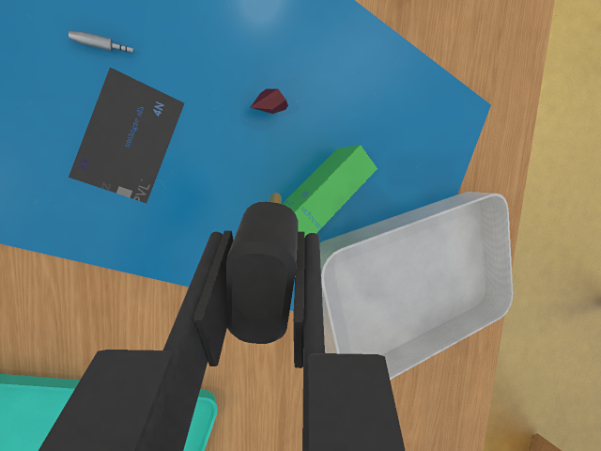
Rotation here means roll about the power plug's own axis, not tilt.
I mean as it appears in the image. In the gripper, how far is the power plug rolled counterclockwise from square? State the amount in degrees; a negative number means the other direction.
-7

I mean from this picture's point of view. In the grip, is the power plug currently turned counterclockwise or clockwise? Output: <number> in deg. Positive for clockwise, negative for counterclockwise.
7

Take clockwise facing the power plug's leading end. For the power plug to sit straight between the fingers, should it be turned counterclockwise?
no

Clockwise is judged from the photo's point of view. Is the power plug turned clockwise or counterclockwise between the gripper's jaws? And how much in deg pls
clockwise, 7°
